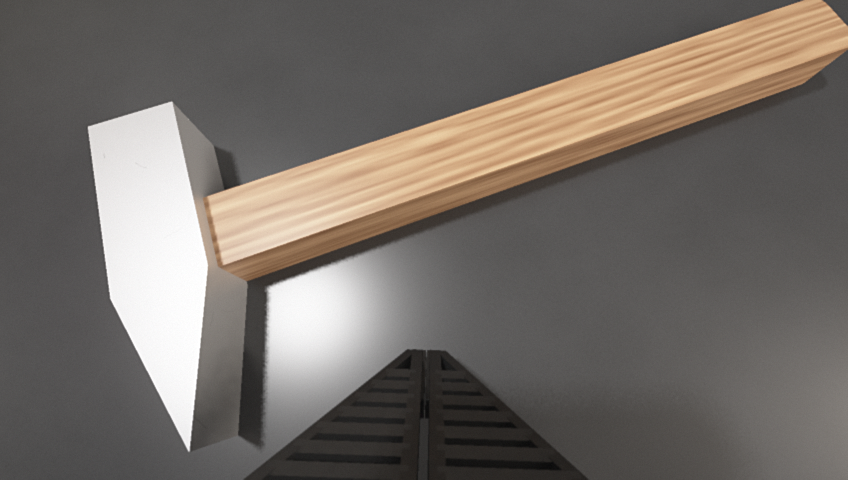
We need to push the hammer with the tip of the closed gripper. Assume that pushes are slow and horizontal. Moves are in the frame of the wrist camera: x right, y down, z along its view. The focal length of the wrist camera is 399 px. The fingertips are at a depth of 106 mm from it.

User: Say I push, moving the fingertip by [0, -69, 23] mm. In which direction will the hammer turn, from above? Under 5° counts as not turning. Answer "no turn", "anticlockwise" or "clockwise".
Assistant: anticlockwise

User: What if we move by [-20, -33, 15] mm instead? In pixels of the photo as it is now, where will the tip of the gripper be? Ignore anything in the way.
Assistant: [361, 236]
